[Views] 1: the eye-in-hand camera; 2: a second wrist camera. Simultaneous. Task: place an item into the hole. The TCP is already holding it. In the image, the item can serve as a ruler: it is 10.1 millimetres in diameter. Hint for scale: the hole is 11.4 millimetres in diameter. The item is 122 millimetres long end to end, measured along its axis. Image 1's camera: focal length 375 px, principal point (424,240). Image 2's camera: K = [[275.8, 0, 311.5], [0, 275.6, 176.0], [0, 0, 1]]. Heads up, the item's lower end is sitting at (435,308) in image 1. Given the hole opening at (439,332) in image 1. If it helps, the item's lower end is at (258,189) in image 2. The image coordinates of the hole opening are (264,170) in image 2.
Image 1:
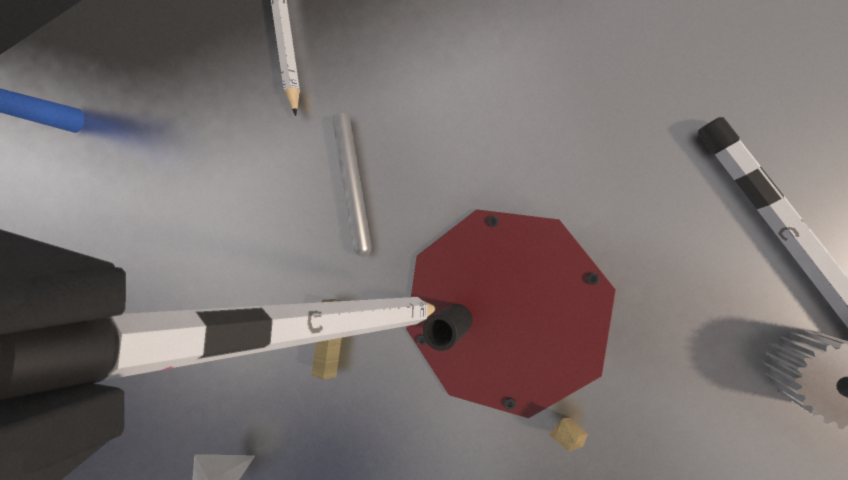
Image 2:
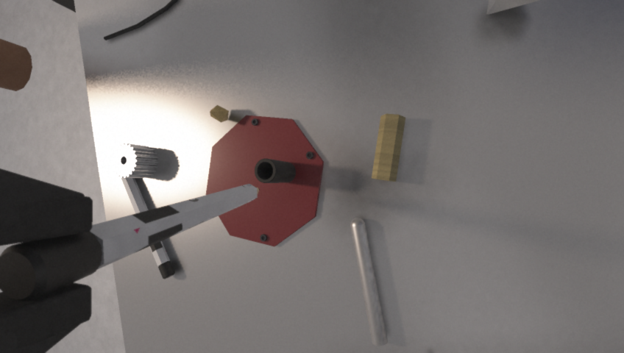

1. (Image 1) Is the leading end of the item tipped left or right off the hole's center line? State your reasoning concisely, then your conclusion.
Leading end at (435,308)
50 mm back along its center line: (356,317)
If it were straight, that would be at (384,335)
The difference has a component of 29.1 px left
At about 3.12 px/mm, that's 29.1 / 3.12 = 9.3 mm
Its tail end leans asin(9.3 / 50) = 11° that way, so its leading end points right
Final answer: Right
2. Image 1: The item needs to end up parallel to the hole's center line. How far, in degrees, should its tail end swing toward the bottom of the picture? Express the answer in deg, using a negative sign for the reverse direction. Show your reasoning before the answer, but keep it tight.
Leading end at (435,308)
50 mm back along its center line: (356,317)
If it were straight, that would be at (384,335)
The difference has a component of 15.2 px toward the top of the picture
At about 3.47 px/mm, that's 15.2 / 3.47 = 4.4 mm
Its tail end leans asin(4.4 / 50) = 5° that way, so its leading end points toward the bottom of the picture
Final answer: 5
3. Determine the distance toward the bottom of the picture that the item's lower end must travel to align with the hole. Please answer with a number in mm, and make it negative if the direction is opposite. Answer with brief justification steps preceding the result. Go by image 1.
Leading end at (435,308), hole at (439,332)
Gap along the axis ≈ 6.9 mm
Pushed straight in, it lands at (440,305)
Its miss has a component of 27.3 px toward the top of the picture
Scale that way ≈ 2.35 px/mm
Offset = 27.3 / 2.35 = 11.6 mm
Final answer: 11.6
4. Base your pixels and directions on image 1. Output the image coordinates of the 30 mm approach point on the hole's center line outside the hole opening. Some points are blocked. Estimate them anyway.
(415,351)
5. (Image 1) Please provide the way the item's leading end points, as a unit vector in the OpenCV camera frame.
[0.49, 0.10, 0.86]
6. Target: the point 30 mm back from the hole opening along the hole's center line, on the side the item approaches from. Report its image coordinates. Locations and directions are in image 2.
(237,168)
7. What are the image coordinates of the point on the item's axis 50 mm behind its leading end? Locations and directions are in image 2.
(219,203)
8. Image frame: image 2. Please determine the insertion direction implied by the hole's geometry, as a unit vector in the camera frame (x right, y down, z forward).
[0.32, 0.02, 0.95]
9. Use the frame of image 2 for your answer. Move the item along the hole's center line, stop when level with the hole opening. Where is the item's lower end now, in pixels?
(264,189)
